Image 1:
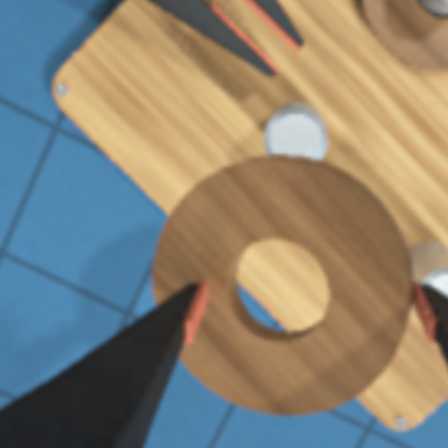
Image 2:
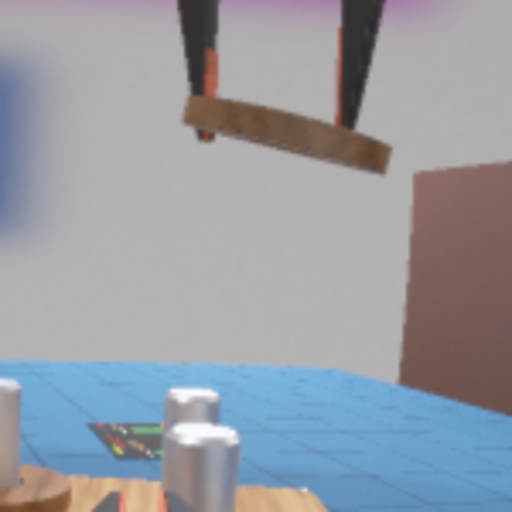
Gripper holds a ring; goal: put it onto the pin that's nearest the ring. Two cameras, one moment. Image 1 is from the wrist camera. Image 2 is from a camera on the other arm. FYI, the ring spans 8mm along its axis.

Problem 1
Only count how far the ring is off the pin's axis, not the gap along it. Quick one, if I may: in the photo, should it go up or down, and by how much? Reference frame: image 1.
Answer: Up, 24 mm
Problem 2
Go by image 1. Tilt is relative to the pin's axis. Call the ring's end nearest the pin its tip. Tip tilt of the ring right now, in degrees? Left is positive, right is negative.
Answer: -13°
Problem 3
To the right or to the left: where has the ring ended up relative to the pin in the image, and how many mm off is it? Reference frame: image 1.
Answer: To the left, 2 mm
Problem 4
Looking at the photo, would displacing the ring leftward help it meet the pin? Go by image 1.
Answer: No
